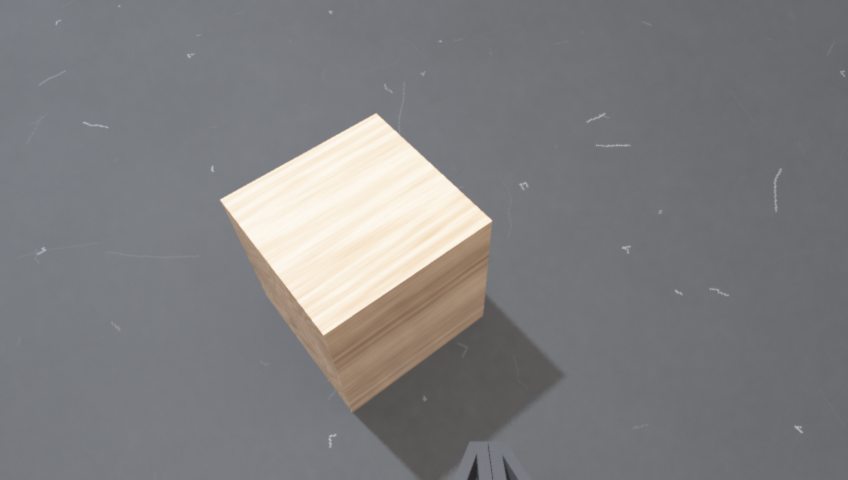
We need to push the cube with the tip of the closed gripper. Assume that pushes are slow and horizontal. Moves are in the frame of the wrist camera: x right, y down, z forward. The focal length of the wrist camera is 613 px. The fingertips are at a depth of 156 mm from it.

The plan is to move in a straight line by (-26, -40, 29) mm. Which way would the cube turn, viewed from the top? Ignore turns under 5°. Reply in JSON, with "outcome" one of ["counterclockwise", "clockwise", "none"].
{"outcome": "none"}

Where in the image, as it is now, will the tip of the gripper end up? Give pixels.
(391, 284)

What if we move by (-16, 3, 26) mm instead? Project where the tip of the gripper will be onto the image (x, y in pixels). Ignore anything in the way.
(423, 432)

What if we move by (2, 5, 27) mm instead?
(485, 436)

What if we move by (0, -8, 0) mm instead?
(487, 420)

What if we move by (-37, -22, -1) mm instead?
(339, 364)

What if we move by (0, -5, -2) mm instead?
(488, 434)
